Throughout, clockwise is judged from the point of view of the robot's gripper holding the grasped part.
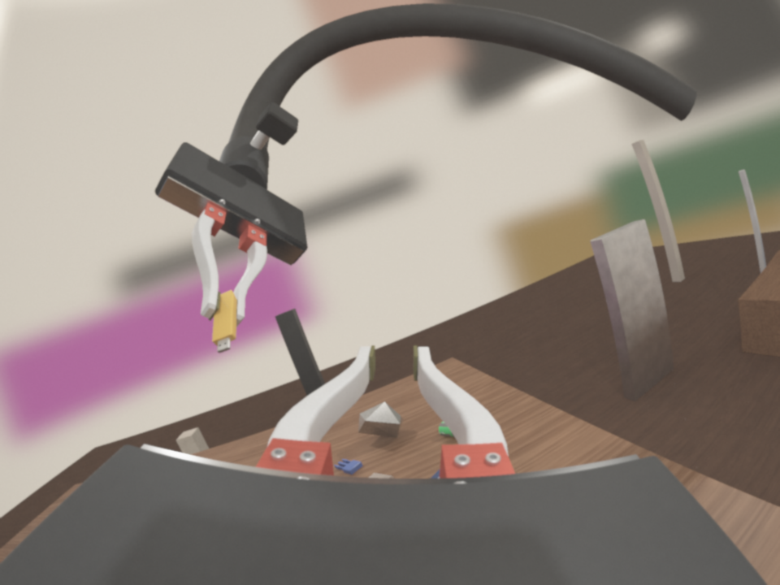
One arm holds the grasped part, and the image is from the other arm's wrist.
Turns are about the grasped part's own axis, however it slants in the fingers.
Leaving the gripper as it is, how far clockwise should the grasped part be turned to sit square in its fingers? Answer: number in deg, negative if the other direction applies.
31
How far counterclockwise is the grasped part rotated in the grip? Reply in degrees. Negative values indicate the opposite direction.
31
